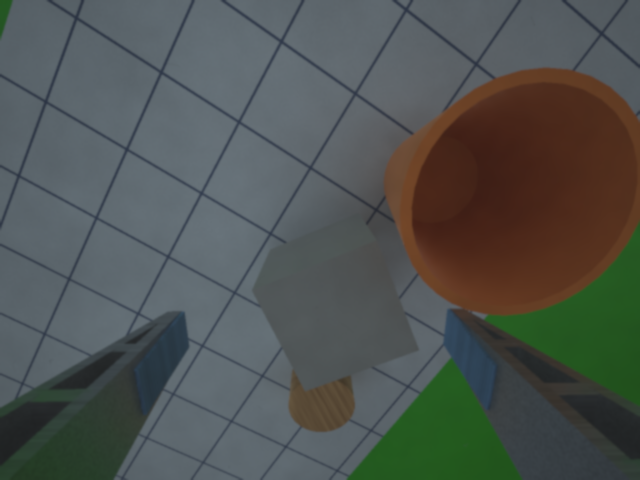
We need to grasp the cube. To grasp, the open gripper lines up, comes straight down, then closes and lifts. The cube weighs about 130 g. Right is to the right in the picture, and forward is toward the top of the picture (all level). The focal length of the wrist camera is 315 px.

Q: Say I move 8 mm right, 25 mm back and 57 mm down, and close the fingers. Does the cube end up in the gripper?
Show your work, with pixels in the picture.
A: Open fingertips: [250, 310] and [411, 309]
Their height above the table: 19 mm
Way in: clear.
The fingers overlap it by 34 mm from their tips.
Width at the pads: 58 mm
Once gripped, the pads press on it about 10° from head-on.
Weight: about 130 g
Center of mass: [334, 293], 16 mm horizontally from the middle of where it's gripped
The pads can hold that.
Answer: Yes

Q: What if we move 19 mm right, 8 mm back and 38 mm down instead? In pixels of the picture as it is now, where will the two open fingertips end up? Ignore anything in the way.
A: [265, 297] and [451, 295]

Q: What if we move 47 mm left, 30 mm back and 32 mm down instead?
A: [117, 349] and [305, 347]
